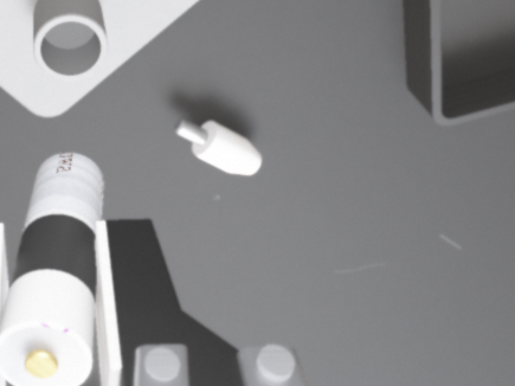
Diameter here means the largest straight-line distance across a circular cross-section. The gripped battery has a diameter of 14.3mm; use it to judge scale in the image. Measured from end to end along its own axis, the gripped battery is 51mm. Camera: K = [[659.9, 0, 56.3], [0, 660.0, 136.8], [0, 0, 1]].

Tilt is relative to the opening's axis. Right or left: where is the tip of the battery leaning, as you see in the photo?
right
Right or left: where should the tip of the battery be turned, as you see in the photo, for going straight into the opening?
left
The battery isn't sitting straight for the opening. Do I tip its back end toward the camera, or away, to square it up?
Away
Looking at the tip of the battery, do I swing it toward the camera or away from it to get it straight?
Toward
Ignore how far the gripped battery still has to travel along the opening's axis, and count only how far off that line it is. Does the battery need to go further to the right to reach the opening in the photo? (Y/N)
Y
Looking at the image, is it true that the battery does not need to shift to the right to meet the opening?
No
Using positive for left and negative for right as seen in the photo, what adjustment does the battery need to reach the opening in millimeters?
-2.4 mm
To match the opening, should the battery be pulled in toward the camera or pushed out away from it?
Pulled in
